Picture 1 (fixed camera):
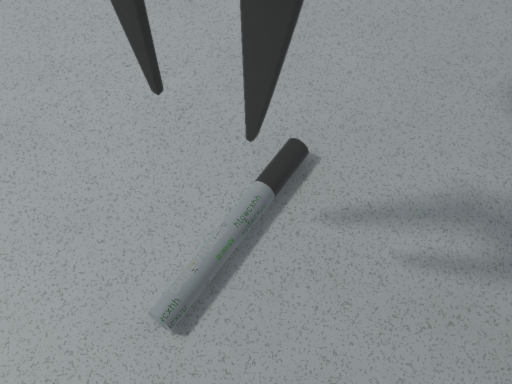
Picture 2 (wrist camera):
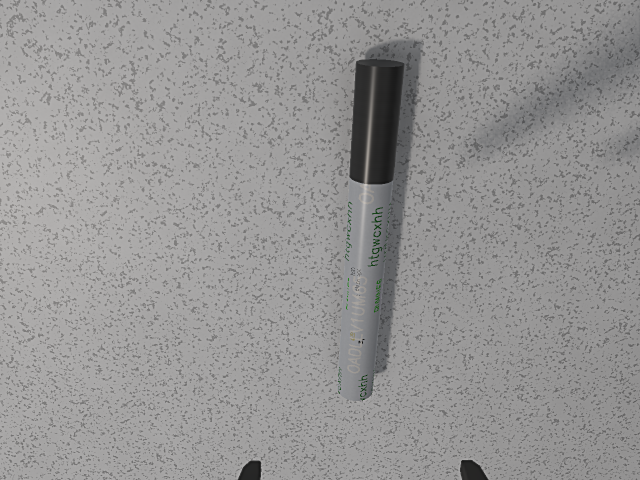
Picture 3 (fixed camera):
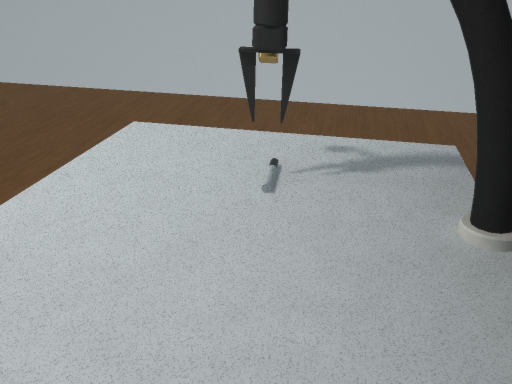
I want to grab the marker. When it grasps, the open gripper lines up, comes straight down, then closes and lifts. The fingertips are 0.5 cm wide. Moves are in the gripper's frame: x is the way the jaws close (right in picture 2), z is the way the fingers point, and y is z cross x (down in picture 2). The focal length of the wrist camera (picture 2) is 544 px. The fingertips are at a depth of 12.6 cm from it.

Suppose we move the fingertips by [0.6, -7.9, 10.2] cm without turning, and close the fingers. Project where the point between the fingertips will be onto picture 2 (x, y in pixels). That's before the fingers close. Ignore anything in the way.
[365, 46]

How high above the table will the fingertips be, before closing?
0.5 cm

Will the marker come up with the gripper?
No.

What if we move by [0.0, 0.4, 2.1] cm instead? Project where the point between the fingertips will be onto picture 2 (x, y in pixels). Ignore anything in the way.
[354, 413]

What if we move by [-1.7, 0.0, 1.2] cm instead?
[289, 426]
